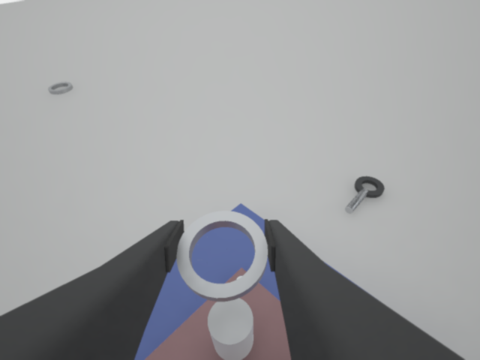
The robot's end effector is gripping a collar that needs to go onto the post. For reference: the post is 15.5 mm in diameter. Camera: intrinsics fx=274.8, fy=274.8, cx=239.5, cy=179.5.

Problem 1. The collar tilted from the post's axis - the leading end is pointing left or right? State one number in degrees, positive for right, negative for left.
2.1
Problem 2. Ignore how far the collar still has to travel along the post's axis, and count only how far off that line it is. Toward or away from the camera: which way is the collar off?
Away from the camera
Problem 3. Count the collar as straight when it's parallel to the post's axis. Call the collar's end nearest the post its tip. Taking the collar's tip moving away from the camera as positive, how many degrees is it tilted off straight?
9.4°
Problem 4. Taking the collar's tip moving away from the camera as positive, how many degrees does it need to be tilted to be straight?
-9.4°
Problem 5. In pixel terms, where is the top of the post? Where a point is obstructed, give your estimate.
(230, 319)
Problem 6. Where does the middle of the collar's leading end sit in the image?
(223, 255)
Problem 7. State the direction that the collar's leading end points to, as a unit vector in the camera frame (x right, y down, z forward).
[0.04, 0.61, 0.79]
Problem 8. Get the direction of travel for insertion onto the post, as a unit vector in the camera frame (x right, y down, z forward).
[0.04, 0.73, 0.68]
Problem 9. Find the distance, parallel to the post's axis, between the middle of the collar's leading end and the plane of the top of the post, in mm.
29.5 mm
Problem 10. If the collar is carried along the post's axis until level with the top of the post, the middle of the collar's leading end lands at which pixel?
(229, 300)
